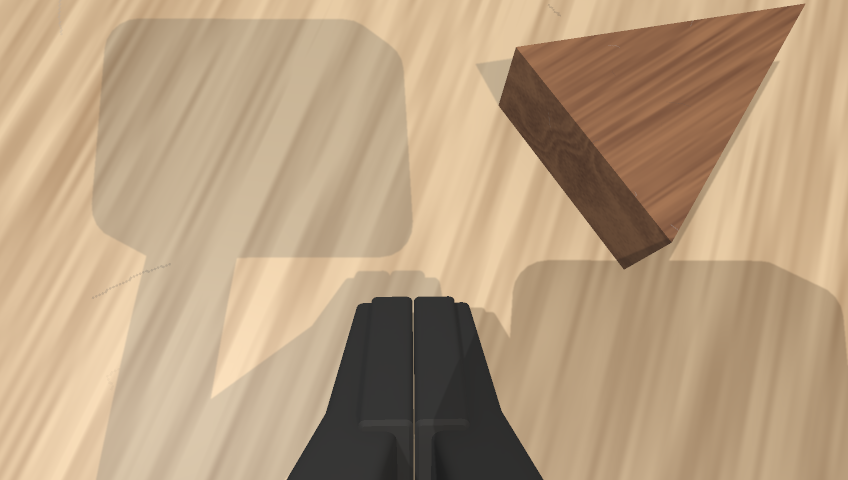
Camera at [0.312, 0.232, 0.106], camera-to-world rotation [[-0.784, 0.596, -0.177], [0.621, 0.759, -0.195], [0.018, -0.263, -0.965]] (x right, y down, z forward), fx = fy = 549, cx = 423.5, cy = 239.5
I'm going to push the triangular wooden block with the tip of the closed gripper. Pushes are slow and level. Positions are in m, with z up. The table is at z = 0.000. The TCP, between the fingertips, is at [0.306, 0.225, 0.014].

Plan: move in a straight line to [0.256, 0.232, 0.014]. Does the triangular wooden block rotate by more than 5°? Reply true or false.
true

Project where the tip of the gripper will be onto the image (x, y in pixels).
[659, 189]

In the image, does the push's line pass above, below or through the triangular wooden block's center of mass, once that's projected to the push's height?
Below it
